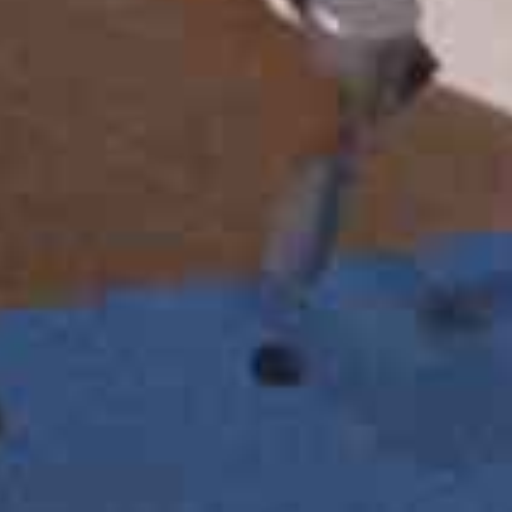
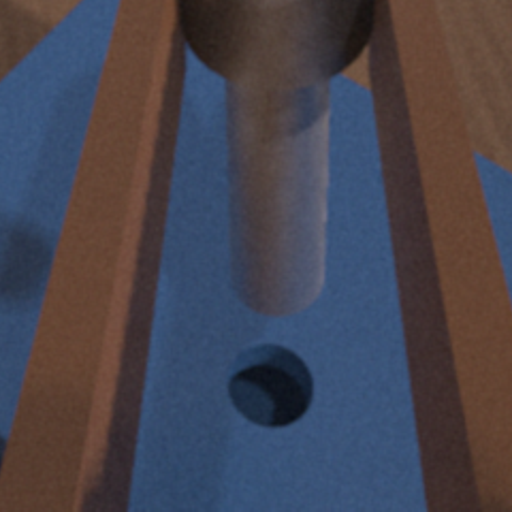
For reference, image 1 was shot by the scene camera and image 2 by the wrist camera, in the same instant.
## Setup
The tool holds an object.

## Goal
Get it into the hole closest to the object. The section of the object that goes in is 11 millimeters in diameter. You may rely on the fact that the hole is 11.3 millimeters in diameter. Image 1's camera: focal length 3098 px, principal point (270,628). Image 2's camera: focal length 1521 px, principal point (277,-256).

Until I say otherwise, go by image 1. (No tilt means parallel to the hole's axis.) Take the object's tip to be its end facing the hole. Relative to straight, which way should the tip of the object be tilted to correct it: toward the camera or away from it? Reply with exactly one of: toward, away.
away
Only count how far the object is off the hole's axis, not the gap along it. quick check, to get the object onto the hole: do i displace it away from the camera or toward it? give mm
toward the camera, 2 mm
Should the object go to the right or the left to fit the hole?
It should go to the left.
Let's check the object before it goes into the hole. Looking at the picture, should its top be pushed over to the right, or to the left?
Left
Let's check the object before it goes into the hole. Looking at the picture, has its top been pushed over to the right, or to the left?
Right
